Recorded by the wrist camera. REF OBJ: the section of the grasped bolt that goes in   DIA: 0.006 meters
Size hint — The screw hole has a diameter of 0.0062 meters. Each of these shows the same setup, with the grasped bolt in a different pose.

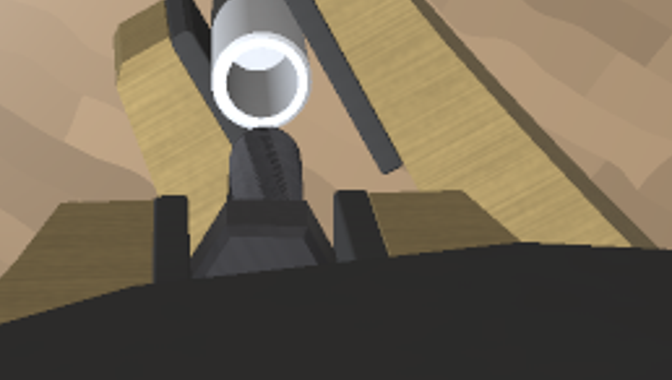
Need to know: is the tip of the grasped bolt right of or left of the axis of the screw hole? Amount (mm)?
left, 0.3 mm
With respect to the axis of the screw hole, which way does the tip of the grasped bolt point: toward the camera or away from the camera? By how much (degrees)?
toward, 1°
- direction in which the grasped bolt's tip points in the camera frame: [0.04, -0.42, 0.90]

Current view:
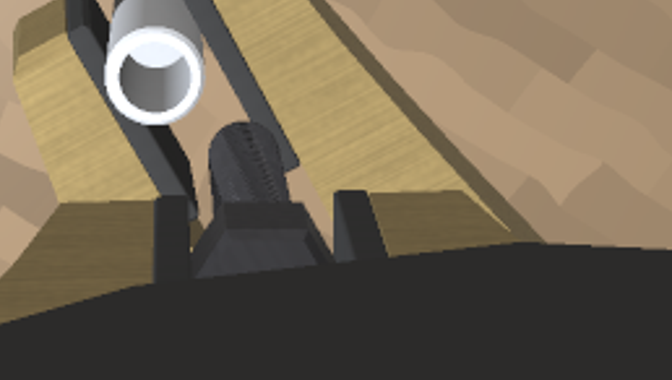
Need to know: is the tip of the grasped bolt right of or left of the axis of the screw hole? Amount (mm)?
right, 7.2 mm
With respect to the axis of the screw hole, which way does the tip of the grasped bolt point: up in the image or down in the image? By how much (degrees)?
up, 3°
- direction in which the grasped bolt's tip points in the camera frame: [-0.03, -0.45, 0.89]

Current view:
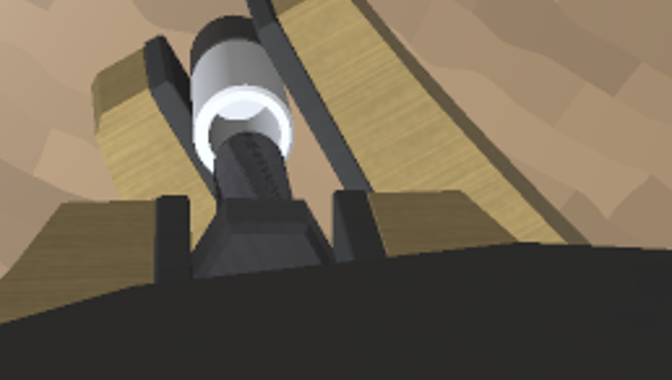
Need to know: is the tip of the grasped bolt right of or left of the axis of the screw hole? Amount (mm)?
0.0 mm
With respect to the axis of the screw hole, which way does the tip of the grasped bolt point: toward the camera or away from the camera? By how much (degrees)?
0°
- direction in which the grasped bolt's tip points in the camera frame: [-0.02, -0.40, 0.91]

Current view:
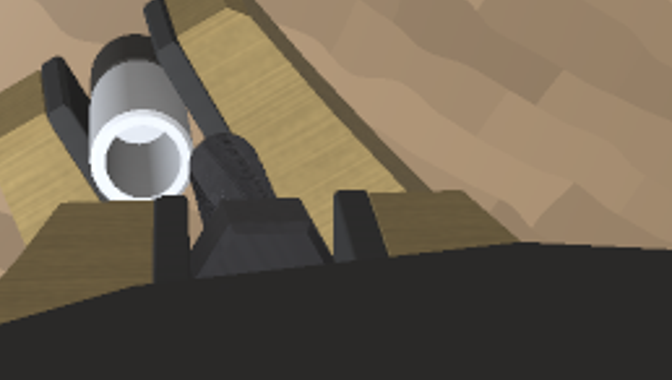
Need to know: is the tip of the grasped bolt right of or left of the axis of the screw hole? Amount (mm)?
right, 6.4 mm
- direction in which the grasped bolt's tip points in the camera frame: [-0.09, -0.40, 0.91]

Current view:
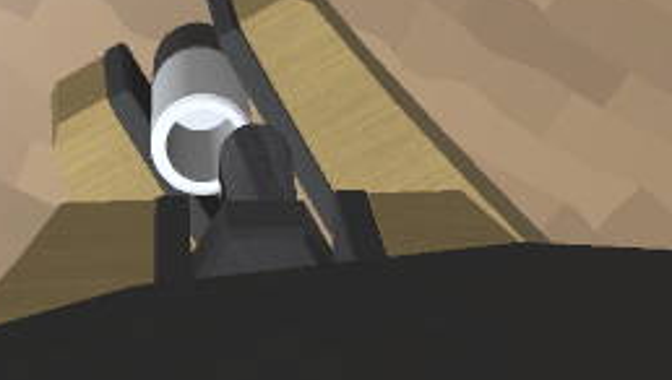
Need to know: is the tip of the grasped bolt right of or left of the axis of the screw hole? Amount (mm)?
right, 4.1 mm
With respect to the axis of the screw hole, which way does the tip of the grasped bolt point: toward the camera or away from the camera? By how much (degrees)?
toward, 2°
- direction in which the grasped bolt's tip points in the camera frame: [0.01, -0.44, 0.90]

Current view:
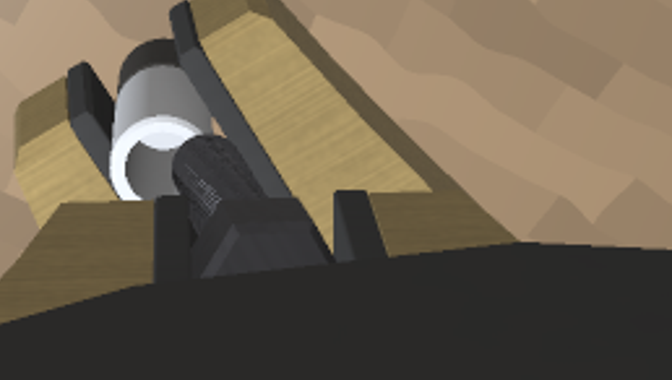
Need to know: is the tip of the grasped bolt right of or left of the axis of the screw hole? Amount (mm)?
right, 3.5 mm
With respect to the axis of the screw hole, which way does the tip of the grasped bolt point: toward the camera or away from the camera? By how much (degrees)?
0°
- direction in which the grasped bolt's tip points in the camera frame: [-0.15, -0.40, 0.91]

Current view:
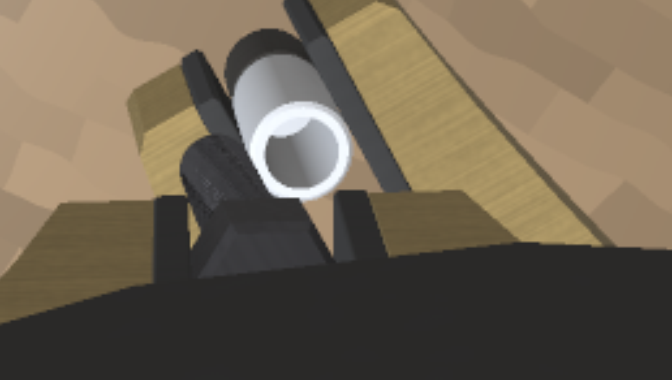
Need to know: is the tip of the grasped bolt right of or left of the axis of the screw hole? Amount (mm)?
left, 7.2 mm
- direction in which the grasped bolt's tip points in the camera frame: [-0.12, -0.39, 0.91]

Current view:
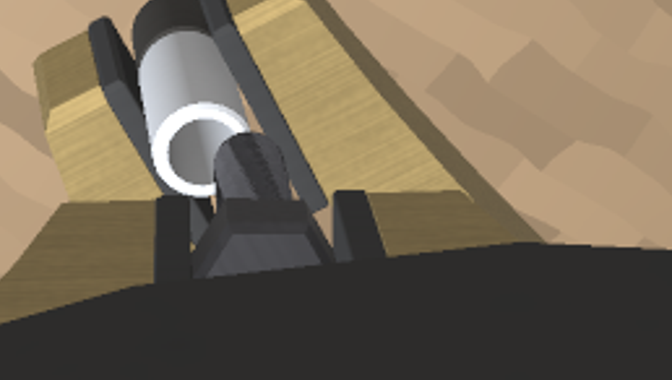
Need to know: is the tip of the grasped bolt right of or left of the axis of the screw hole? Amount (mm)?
right, 3.3 mm
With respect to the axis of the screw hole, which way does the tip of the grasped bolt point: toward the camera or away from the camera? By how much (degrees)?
away, 9°
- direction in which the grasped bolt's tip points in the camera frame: [-0.02, -0.40, 0.91]
